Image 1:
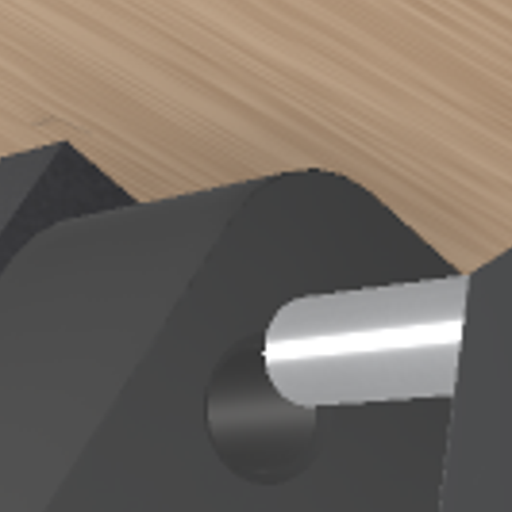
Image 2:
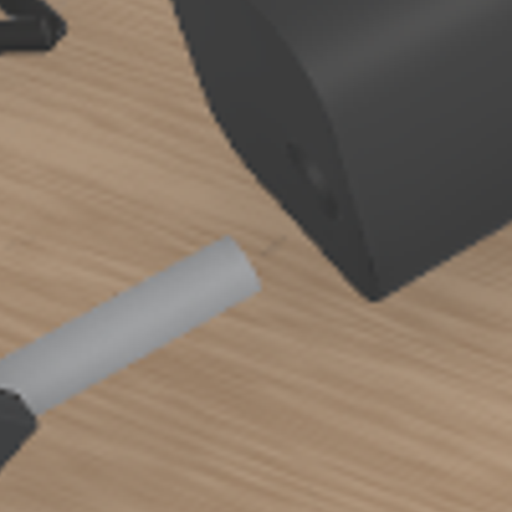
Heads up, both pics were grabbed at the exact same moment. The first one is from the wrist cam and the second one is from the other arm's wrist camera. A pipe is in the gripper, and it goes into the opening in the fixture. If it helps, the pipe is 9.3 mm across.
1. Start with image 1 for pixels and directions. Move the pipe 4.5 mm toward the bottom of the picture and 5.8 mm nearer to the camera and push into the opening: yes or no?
No. That move goes the wrong way. Shift the pipe 4.5 mm toward the bottom of the picture and 5.8 mm further from the camera. Then guide it straight in.
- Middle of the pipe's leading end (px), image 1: (309, 351)
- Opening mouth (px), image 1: (269, 407)
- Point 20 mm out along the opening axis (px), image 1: (399, 395)
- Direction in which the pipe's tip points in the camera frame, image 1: [-0.70, 0.20, 0.68]
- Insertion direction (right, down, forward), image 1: [-0.68, 0.21, 0.70]
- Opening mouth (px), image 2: (313, 181)
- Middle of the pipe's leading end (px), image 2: (244, 262)
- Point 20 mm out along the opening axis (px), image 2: (191, 249)
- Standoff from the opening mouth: 15.6 mm
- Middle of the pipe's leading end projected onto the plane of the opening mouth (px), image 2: (339, 208)
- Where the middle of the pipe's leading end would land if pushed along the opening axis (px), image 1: (211, 363)
